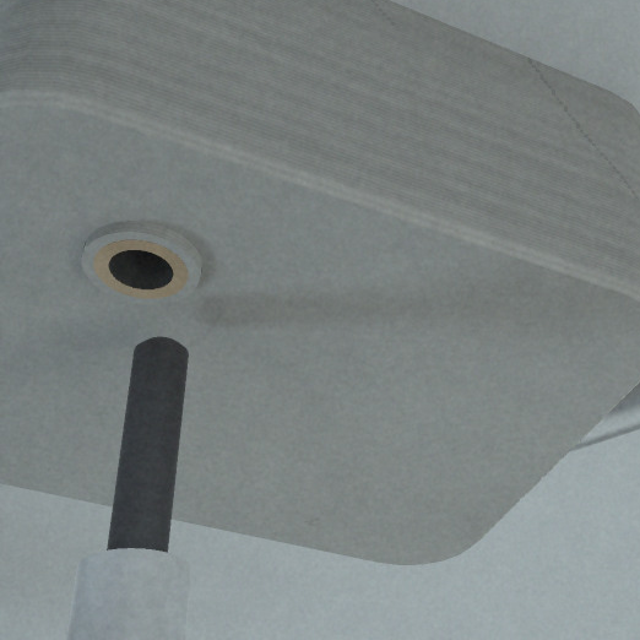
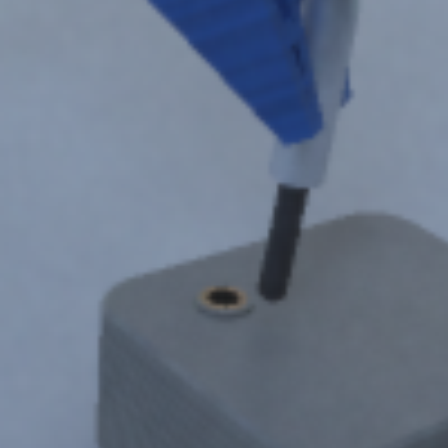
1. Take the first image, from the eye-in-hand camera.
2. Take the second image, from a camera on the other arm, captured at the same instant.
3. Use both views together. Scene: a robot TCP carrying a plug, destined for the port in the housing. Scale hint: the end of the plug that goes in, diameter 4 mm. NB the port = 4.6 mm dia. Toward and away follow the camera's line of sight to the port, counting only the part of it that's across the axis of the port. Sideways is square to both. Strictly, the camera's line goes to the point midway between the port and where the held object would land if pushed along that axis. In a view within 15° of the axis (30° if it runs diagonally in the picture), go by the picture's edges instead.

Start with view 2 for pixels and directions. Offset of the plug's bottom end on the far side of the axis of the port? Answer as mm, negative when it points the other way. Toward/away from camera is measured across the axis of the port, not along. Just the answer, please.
-2.1
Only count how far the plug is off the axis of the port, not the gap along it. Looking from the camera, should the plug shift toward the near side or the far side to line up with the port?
Far side
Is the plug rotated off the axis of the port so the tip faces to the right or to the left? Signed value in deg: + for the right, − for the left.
-6
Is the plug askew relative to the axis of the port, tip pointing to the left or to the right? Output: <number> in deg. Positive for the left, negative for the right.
+6
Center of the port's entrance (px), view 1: (141, 269)
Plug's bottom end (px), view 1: (162, 346)
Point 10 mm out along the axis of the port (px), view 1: (114, 380)
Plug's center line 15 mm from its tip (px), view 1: (140, 528)
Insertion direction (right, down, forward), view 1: [-0.05, -0.76, 0.65]
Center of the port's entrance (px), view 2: (223, 297)
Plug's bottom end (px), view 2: (270, 296)
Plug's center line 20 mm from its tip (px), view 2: (299, 162)
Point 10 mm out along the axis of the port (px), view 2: (228, 232)
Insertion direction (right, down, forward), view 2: [-0.01, 0.88, 0.47]
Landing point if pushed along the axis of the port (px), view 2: (269, 309)
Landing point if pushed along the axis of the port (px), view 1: (166, 325)
